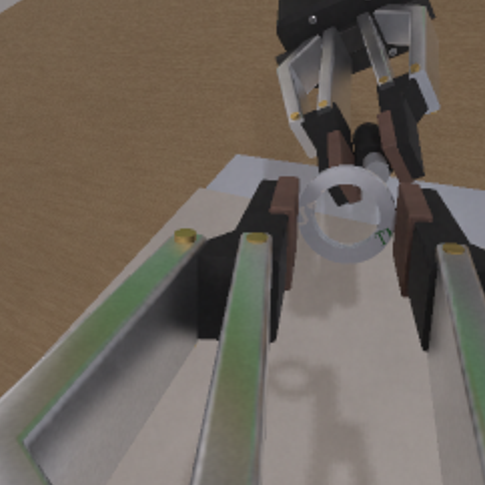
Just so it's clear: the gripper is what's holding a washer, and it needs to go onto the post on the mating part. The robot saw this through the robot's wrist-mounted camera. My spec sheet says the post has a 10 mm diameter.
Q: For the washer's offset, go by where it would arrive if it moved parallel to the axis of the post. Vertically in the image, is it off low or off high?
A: High
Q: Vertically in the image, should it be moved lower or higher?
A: Lower
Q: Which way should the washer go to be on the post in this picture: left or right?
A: right
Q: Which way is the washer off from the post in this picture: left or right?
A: left
